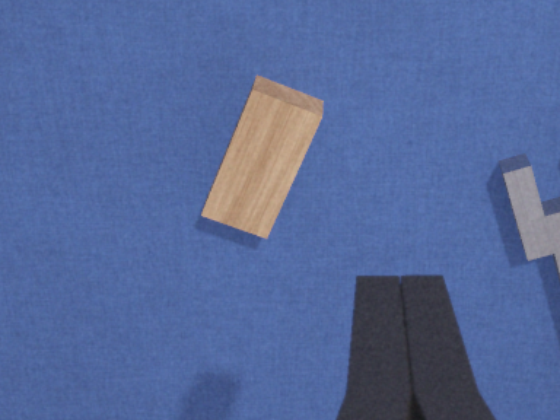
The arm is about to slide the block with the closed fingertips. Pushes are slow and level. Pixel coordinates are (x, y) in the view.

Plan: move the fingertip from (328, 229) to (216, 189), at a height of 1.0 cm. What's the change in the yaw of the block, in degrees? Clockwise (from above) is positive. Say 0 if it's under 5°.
50
